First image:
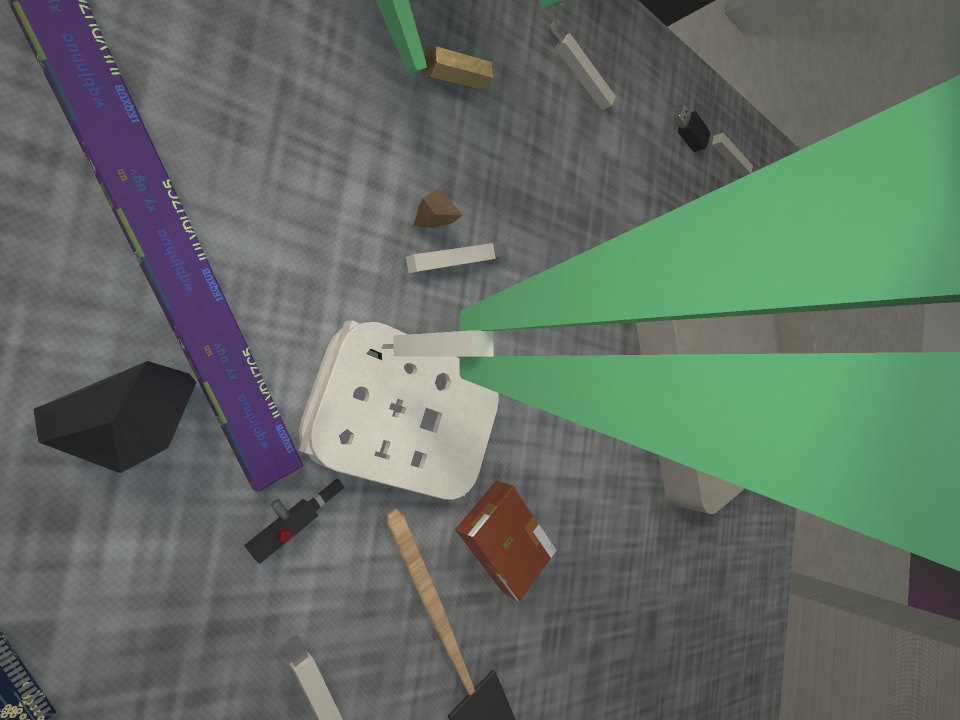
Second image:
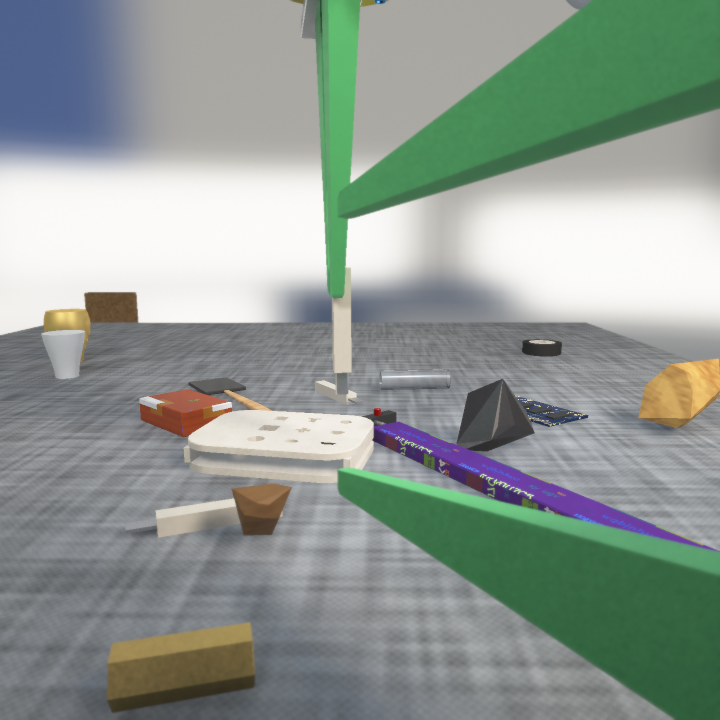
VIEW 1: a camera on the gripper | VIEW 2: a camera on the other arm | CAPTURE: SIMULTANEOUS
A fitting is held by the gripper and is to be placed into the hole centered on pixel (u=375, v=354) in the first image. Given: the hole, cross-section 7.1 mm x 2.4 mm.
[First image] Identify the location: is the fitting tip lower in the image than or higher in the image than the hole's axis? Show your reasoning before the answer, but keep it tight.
Tip at [388, 346], hole at [375, 354]
Gap along the axis ≈ 23.5 mm
Pushed straight in, it lands at [360, 347]
Its miss has a component of 6.9 px up in the image
Scale that way ≈ 2.5 px/mm
Offset = 6.9 / 2.5 = 2.8 mm
Final answer: higher

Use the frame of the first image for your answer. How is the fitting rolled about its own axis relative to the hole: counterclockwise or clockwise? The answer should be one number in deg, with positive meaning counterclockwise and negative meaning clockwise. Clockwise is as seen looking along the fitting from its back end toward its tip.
20

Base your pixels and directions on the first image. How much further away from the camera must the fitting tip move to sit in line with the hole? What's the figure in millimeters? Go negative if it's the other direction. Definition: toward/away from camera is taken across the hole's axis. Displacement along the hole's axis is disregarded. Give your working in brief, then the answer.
The first image: tip at [388, 346], hole at [375, 354]
The second image: tip at [342, 394], hole at [327, 443]
Let g be the gap along the axis, d the offset away from the first image's camera, and s the offset downward in the first image
s ≈ -2.7 mm
In the first image it looks 4.7 mm out along the axis: 0.45 g + 0.89 d + 0.01 s = 4.7
In the second image it looks 21.7 mm out along the axis: 0.95 g - 0.04 d + 0.31 s = 21.7
Solving: g = 23.4 mm, d = -6.5 mm
Final answer: 6.5
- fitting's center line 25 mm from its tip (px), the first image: [425, 345]
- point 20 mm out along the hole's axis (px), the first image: [399, 353]
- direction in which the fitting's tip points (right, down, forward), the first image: [-0.61, 0.00, 0.79]
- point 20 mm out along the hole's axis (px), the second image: [327, 400]
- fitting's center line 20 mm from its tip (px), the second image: [341, 349]
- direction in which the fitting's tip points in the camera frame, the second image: [0.00, 0.98, 0.18]
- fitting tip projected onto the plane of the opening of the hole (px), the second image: [342, 444]

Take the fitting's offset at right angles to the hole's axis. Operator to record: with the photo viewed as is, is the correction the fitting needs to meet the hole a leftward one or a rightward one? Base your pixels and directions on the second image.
Leftward

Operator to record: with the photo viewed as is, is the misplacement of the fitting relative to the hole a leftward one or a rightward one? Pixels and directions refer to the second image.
Rightward
